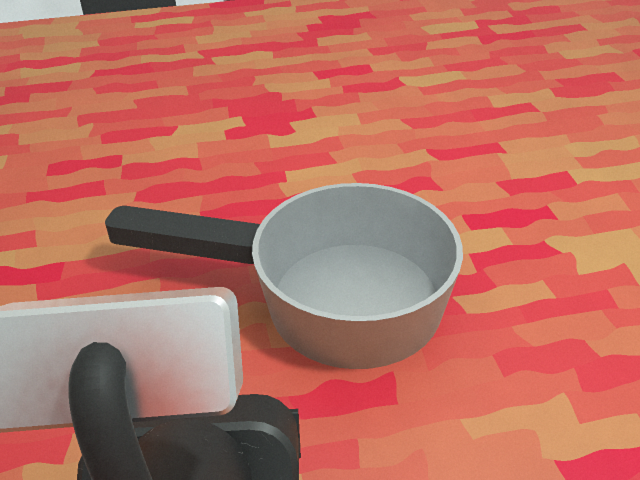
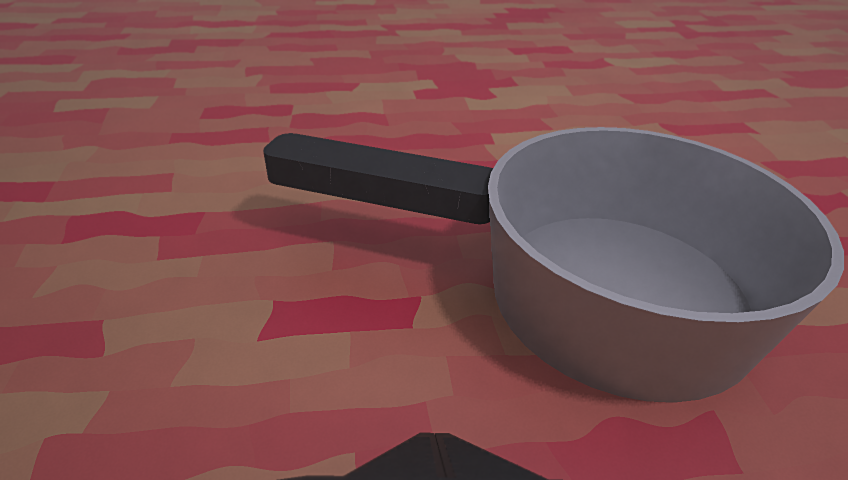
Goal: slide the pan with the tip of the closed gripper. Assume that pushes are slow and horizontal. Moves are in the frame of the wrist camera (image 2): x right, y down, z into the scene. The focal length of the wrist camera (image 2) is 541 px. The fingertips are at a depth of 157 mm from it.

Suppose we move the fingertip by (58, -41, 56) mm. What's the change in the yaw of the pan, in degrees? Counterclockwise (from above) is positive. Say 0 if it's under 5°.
0

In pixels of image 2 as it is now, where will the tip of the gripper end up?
(578, 287)

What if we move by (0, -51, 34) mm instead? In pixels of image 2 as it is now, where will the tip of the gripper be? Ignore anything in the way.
(432, 266)

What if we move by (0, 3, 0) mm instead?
(434, 457)
